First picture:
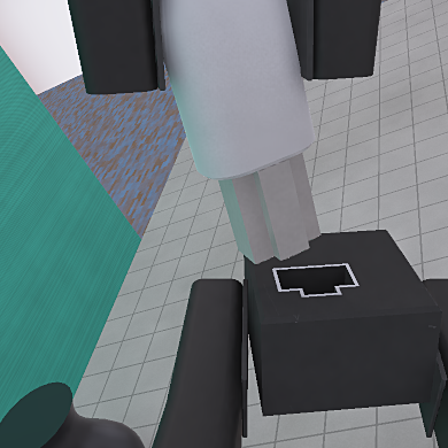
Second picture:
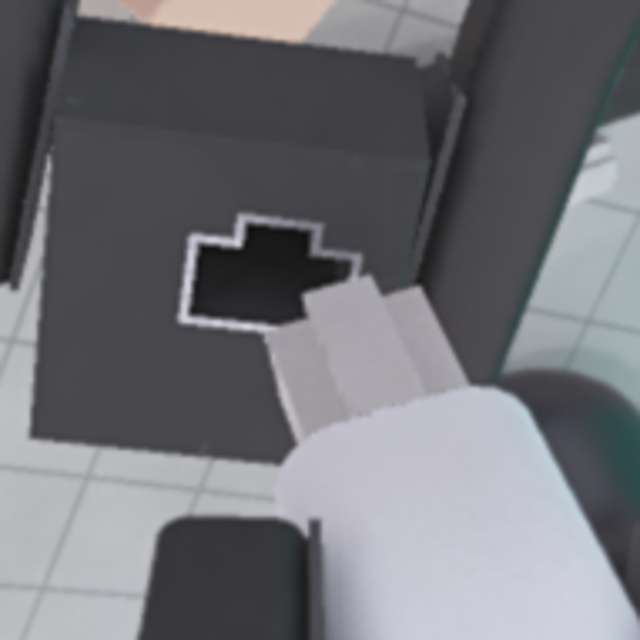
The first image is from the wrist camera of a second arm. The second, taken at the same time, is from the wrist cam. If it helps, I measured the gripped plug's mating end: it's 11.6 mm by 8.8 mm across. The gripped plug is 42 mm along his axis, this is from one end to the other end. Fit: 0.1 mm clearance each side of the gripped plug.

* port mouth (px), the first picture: [314, 277]
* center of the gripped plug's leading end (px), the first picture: [279, 244]
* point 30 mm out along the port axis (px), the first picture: [318, 93]
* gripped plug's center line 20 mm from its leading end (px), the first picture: [248, 124]
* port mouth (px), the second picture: [269, 288]
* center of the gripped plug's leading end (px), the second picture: [348, 342]
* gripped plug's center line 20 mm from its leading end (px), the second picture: [425, 517]
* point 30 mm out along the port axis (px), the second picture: [269, 544]
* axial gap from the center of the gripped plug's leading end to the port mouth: 7 mm
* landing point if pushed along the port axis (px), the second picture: [346, 293]
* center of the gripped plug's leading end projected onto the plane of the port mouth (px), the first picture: [279, 280]
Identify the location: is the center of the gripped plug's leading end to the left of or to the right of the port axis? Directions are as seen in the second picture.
right
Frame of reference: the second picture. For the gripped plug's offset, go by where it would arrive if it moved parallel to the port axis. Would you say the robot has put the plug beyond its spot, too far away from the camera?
Yes
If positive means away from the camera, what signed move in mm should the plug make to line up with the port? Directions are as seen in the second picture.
-1 mm
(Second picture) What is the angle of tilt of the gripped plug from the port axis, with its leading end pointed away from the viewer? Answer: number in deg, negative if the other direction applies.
-2
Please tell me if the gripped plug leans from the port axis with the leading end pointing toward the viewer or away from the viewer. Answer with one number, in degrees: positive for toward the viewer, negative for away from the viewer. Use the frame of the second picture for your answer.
2
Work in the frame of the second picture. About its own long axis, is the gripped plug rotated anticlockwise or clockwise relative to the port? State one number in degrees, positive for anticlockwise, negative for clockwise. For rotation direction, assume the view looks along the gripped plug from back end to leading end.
19
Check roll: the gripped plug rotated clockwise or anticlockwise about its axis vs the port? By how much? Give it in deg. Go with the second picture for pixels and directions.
19° anticlockwise
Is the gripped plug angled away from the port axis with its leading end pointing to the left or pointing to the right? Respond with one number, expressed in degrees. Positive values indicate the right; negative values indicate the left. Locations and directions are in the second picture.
-13
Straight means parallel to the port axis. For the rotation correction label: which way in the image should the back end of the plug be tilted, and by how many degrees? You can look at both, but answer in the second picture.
Left, 13°
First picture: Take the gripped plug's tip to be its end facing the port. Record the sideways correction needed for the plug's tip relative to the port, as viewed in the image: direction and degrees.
Left, 13°
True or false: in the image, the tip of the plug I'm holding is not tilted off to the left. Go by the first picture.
True
